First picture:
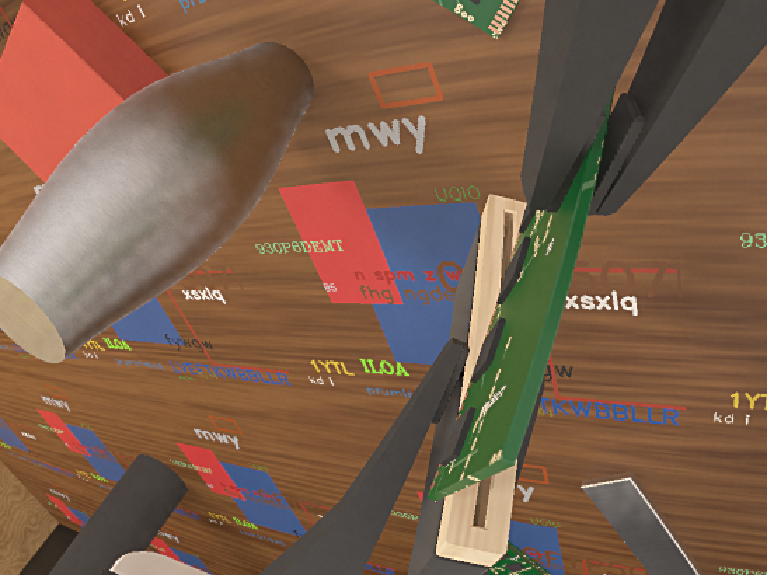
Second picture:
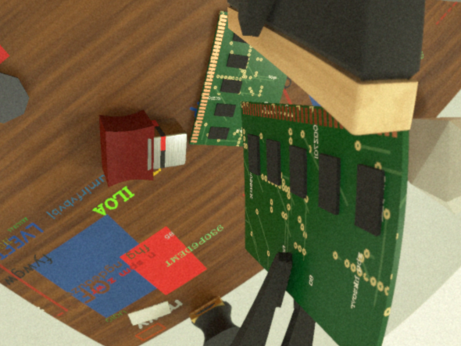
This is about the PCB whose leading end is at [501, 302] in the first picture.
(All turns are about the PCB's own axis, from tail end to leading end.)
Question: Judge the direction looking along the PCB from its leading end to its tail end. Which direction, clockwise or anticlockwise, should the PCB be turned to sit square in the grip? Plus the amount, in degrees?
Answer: 23° clockwise

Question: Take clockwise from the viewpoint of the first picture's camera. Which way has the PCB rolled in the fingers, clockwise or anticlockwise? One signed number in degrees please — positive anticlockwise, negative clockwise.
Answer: -23

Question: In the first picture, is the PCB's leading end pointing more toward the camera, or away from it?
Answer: away

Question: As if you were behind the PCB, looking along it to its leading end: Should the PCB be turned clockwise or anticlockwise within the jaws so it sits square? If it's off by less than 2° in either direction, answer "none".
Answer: anticlockwise
